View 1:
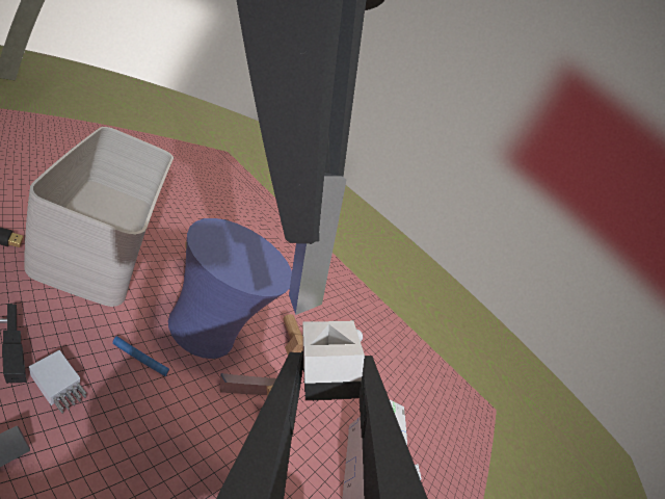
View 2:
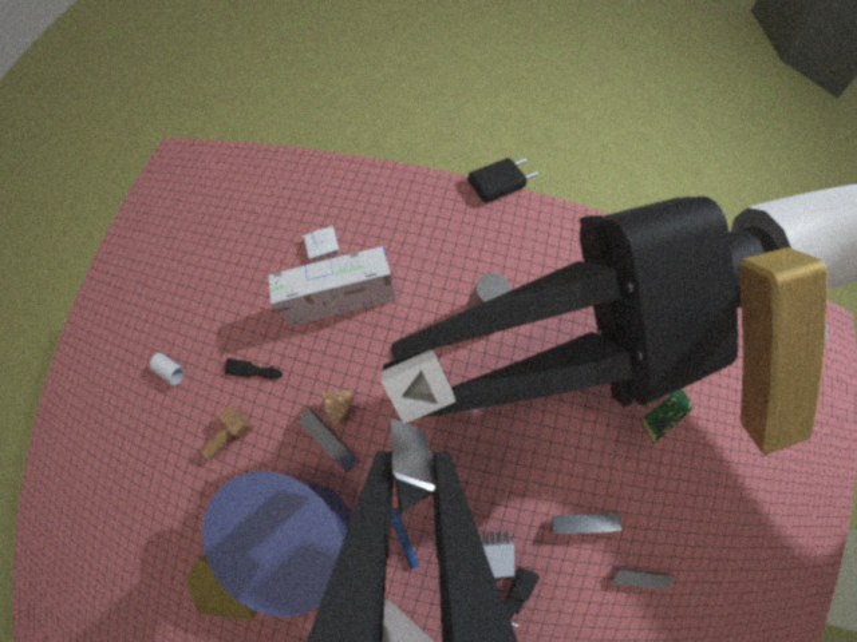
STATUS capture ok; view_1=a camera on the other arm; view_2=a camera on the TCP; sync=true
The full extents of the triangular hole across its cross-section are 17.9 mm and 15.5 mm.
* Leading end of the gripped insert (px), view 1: (301, 306)
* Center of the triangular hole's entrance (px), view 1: (331, 337)
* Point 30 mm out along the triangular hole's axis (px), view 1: (334, 268)
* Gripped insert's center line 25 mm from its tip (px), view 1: (310, 253)
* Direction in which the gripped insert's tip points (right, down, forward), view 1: [-0.18, 0.91, 0.37]
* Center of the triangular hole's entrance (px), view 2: (419, 392)
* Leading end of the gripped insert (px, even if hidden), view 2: (403, 432)
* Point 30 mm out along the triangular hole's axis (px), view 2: (423, 423)
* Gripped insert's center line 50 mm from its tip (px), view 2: (410, 484)
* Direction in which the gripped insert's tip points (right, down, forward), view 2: [-0.10, -0.06, 0.99]
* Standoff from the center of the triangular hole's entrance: 7.4 mm
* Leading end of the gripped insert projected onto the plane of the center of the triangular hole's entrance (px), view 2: (403, 425)
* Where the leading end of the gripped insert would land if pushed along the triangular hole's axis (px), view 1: (301, 321)
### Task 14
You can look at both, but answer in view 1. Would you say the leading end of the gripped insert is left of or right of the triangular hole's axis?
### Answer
Left
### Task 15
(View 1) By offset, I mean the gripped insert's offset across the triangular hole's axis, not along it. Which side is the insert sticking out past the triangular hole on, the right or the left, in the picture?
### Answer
left
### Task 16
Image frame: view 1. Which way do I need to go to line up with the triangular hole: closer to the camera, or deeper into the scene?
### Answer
Closer to the camera.
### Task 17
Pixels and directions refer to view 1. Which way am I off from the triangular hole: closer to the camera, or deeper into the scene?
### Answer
Deeper into the scene.
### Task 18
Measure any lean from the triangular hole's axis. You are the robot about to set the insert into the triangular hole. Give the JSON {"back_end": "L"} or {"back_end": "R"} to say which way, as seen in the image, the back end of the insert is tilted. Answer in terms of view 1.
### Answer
{"back_end": "R"}
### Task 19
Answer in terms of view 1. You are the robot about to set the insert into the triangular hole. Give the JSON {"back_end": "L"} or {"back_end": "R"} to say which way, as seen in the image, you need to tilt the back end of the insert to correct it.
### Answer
{"back_end": "L"}
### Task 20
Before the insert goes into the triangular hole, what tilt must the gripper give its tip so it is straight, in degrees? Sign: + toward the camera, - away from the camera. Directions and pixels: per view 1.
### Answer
+4°
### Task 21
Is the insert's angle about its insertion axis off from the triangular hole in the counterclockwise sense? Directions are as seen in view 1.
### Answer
Yes.
